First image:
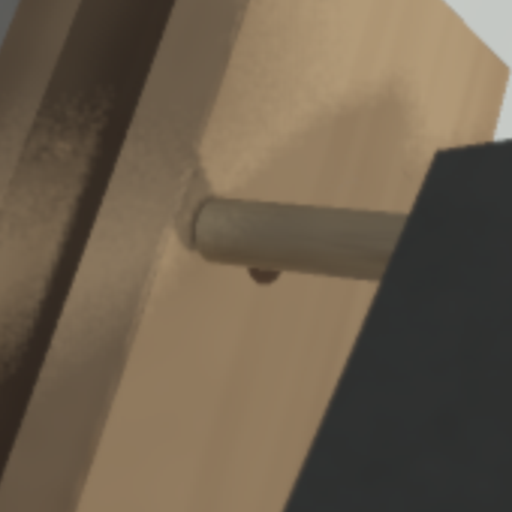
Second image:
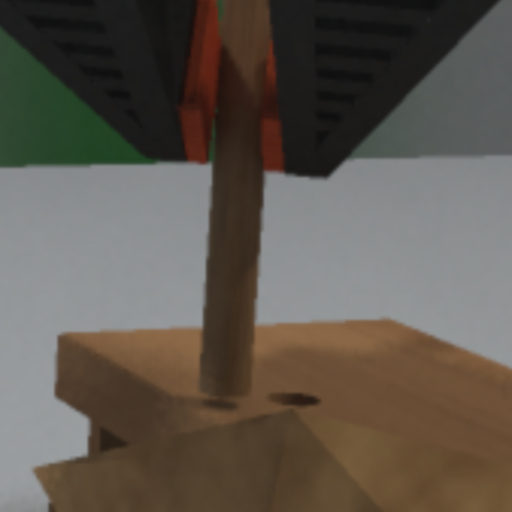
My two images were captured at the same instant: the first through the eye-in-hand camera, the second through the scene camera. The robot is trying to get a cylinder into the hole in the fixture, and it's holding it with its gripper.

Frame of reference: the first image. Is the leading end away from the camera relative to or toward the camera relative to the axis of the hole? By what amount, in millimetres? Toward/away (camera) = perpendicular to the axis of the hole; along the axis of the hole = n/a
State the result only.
toward, 8 mm

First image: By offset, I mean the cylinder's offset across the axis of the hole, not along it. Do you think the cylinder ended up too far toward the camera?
Yes
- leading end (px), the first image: [217, 230]
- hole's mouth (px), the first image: [267, 252]
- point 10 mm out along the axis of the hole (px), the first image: [368, 262]
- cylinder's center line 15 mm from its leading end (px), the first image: [381, 246]
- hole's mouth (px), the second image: [293, 399]
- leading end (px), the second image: [224, 391]
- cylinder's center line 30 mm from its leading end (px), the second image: [244, 85]
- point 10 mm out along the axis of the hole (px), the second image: [300, 300]
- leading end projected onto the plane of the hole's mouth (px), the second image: [223, 405]
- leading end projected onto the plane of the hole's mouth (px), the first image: [202, 229]
